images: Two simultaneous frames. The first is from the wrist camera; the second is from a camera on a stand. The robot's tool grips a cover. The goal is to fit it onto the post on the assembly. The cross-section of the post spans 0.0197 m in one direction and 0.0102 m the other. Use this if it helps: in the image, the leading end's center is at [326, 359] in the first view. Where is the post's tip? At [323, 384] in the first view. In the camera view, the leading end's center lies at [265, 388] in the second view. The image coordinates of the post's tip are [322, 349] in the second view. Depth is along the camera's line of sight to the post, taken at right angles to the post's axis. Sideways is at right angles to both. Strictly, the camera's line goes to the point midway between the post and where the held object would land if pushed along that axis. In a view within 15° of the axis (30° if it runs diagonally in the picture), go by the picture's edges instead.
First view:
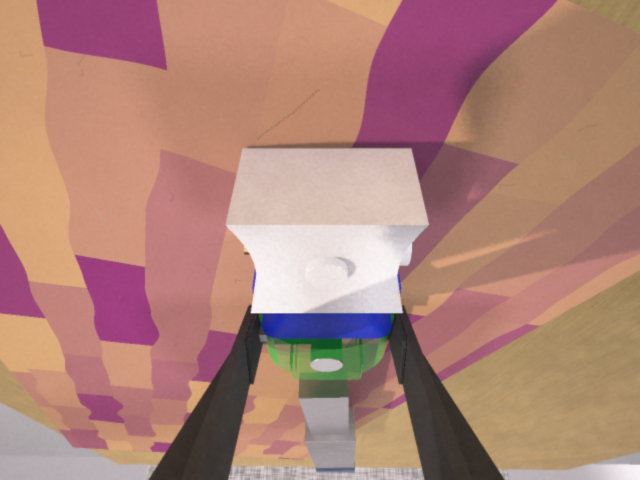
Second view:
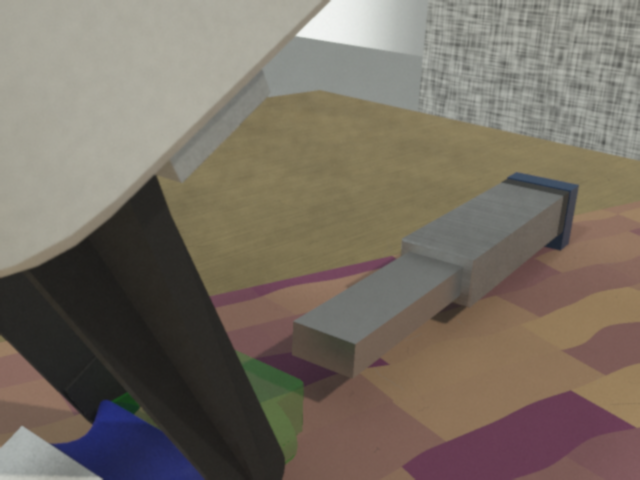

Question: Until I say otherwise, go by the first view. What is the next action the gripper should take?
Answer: Swing the cover's back end 3° left and 2° to the near side, pivoting on its leading end. Shift the cover 2.5 mm left and 1.9 mm to the near side. Then push it straight on.

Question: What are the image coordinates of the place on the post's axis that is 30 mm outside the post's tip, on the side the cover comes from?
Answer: [318, 356]

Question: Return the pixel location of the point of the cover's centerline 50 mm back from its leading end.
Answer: [326, 281]

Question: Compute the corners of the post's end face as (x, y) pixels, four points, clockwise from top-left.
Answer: [299, 372], [347, 371], [348, 397], [298, 398]

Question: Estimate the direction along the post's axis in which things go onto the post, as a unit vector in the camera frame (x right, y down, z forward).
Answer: [0.05, 0.62, 0.79]

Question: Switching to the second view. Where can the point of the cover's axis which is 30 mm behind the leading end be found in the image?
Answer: [173, 449]

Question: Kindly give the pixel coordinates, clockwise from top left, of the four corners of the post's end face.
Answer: [293, 321], [355, 344], [352, 378], [291, 354]

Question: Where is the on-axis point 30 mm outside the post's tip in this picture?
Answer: [250, 398]

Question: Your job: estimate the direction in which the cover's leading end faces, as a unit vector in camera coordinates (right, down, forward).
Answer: [0.60, -0.30, 0.74]

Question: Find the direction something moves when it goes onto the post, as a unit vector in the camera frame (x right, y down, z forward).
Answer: [0.56, -0.27, 0.78]

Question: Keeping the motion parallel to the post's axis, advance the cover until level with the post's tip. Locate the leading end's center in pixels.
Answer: [315, 354]

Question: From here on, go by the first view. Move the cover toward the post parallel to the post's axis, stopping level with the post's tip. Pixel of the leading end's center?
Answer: [328, 379]
